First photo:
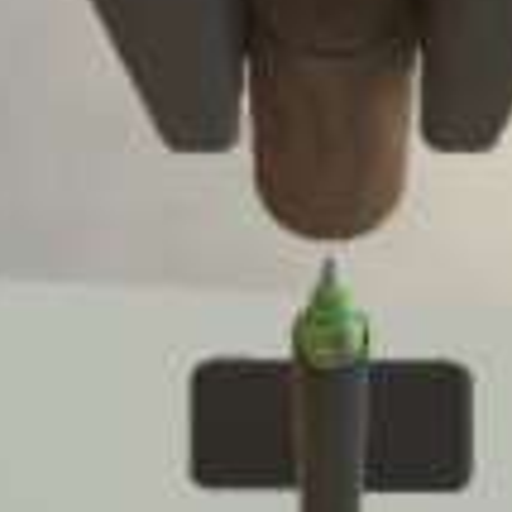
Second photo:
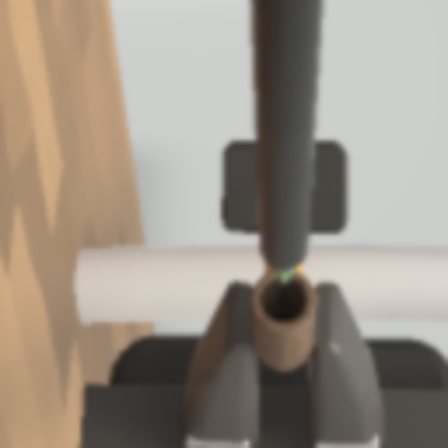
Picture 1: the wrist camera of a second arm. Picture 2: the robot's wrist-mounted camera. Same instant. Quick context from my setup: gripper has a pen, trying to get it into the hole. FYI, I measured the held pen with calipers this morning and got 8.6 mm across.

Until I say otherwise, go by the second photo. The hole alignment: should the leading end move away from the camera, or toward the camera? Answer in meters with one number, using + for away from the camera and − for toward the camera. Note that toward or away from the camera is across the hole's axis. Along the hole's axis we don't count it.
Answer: +0.0034
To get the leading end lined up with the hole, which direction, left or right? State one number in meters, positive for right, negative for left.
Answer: 0.0000
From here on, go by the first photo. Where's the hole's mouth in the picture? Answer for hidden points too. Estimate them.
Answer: (330, 175)
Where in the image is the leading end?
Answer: (330, 260)
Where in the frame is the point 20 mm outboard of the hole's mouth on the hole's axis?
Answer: (330, 267)
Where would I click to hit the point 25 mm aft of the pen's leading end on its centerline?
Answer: (330, 352)
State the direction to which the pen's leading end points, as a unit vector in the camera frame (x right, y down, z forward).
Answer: [0.00, -0.42, -0.91]
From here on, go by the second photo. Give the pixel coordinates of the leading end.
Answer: (283, 280)
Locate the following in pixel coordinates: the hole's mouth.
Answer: (283, 299)
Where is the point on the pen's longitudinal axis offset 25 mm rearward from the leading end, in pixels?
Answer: (283, 239)
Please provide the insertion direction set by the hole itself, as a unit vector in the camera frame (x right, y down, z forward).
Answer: [0.02, 0.40, 0.92]
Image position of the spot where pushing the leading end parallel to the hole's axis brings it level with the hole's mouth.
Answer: (283, 315)
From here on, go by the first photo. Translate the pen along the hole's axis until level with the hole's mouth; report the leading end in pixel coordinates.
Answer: (330, 140)
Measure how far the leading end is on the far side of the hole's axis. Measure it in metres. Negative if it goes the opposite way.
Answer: +0.0034
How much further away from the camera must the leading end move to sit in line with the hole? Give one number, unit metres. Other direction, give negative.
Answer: -0.0034
